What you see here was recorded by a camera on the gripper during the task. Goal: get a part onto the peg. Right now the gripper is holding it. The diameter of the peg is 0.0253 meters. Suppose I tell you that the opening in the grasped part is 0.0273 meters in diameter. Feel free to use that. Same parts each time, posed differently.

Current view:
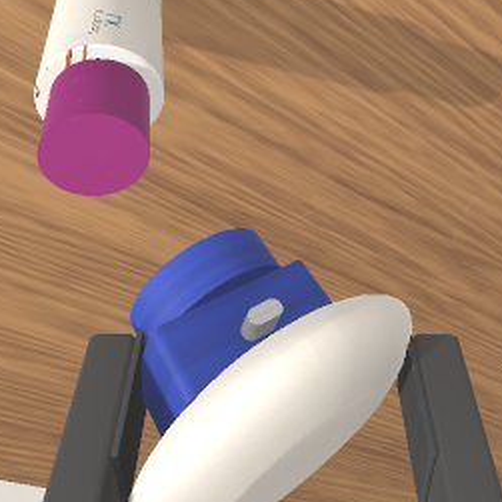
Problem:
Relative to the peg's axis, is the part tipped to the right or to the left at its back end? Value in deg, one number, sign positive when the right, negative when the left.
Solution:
+26
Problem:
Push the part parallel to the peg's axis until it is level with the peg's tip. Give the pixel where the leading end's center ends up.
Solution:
(189, 170)
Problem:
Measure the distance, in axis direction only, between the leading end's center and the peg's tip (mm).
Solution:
32

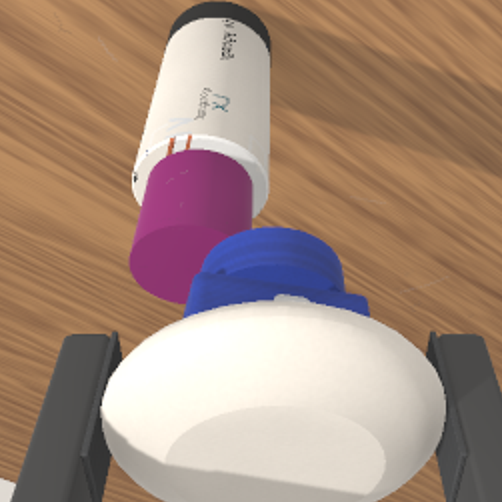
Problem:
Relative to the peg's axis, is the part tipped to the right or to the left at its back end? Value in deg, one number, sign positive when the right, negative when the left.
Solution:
+1
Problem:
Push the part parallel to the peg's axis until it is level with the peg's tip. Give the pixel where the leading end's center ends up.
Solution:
(271, 274)
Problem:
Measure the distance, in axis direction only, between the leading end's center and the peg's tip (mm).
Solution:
1

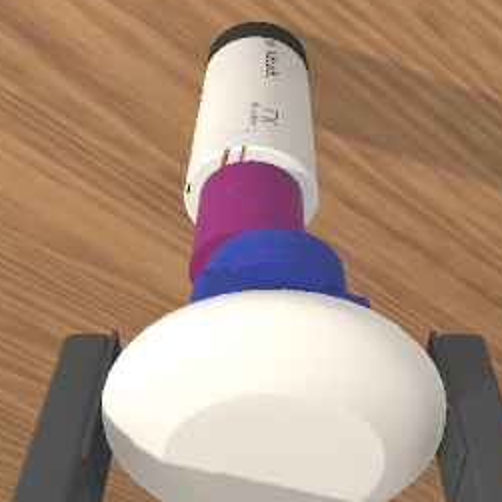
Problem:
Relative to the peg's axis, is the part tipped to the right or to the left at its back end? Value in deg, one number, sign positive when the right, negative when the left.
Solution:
0
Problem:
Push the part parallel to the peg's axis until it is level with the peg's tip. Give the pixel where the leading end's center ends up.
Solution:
(274, 273)
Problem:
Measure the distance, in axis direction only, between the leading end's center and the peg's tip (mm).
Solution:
2

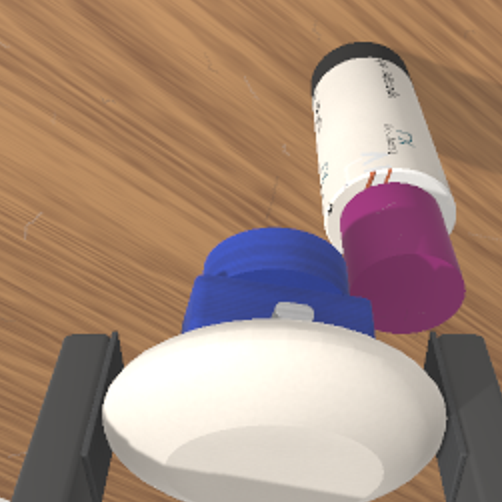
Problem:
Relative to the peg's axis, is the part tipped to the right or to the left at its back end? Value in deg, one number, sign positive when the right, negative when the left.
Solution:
-1
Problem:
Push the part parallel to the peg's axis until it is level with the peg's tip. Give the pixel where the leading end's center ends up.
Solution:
(275, 264)
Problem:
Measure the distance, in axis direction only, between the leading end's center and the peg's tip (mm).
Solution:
2

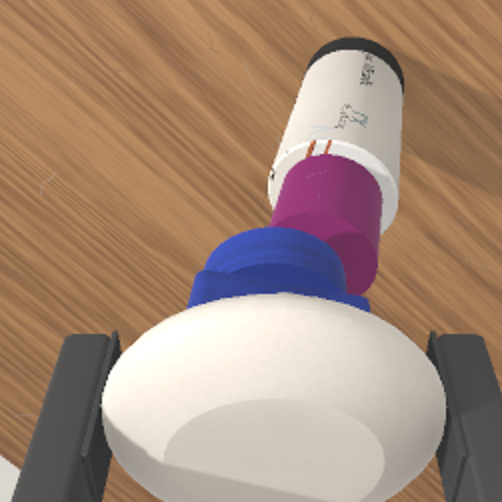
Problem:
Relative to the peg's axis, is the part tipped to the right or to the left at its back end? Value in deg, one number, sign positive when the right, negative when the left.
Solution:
+12
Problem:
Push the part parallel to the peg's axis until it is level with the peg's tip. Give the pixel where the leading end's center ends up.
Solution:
(280, 253)
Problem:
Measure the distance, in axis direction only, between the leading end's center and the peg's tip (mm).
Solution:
8

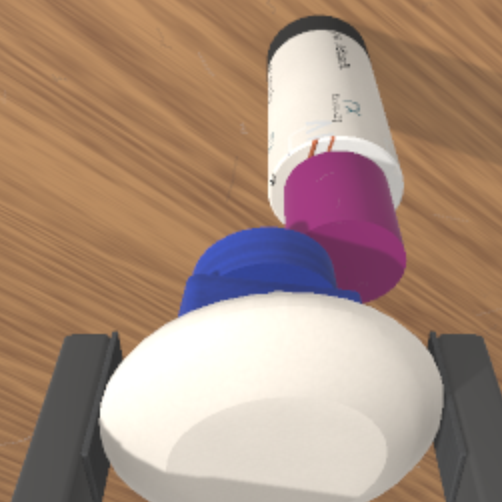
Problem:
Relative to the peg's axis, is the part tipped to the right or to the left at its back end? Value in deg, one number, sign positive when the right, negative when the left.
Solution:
+4
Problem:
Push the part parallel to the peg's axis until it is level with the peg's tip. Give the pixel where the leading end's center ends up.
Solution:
(263, 274)
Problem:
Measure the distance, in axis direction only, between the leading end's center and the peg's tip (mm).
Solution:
1

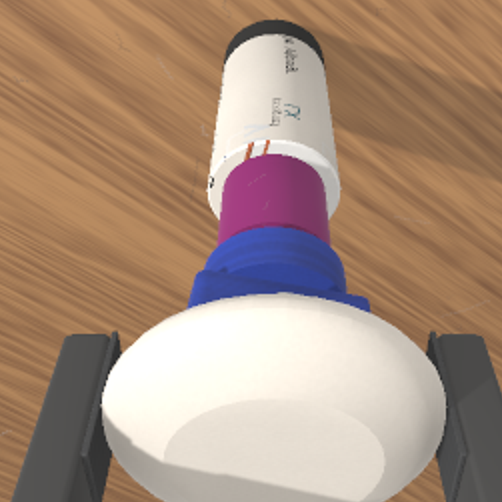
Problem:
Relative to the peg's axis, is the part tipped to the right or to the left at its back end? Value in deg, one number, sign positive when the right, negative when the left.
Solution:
0
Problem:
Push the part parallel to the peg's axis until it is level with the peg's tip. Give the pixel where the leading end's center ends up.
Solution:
(274, 266)
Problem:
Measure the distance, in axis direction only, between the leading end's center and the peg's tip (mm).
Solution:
3
